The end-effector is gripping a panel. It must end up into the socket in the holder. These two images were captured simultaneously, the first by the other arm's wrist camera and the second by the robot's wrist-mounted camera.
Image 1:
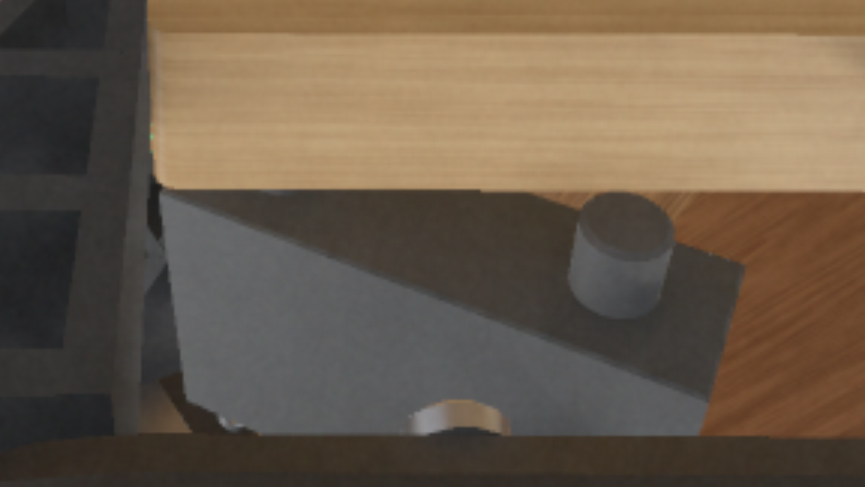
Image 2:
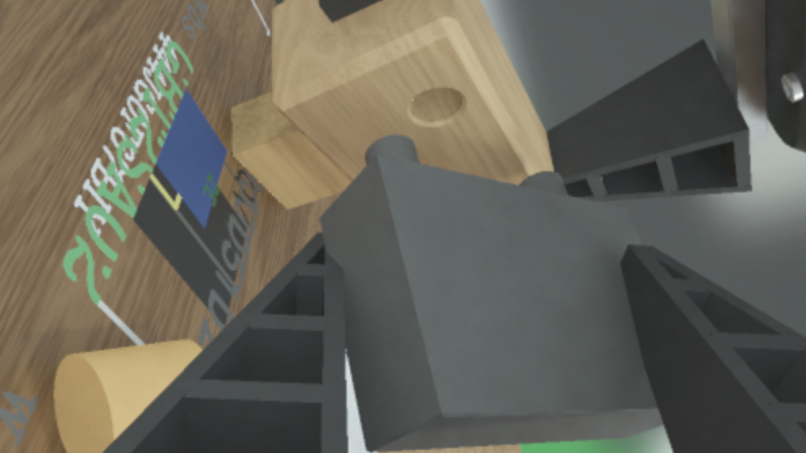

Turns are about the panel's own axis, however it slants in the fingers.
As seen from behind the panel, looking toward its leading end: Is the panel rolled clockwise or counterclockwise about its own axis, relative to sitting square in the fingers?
clockwise
